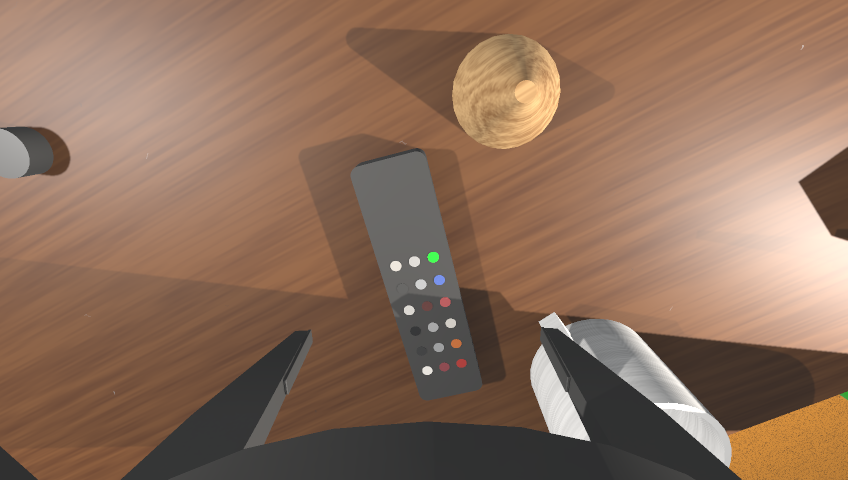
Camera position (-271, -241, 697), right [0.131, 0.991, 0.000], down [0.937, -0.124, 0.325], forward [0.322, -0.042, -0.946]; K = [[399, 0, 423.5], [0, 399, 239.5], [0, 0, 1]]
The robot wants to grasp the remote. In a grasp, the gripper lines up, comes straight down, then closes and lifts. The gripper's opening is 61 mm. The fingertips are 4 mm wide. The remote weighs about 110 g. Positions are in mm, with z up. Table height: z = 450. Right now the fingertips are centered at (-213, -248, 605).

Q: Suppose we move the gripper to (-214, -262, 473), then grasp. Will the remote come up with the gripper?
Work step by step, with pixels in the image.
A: Open fingertips: (348, 211) and (452, 210)
Their height above the table: 23 mm
Way in: clear.
Between the pads: nothing. They close 5 mm short of it.
Answer: No
